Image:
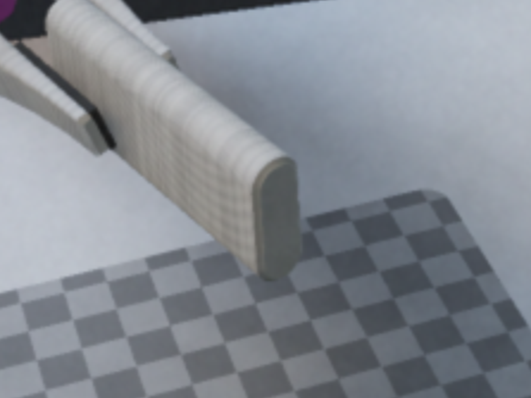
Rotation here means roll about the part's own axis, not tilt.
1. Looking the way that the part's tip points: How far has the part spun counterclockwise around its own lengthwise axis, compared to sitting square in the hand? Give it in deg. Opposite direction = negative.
17
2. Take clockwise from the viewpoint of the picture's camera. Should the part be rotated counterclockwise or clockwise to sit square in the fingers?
Counterclockwise
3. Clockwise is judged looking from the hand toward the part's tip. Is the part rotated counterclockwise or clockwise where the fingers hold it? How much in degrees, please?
Counterclockwise, 17°
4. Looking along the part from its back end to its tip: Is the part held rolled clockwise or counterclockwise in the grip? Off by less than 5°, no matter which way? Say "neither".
Counterclockwise
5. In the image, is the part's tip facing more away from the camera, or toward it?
Toward
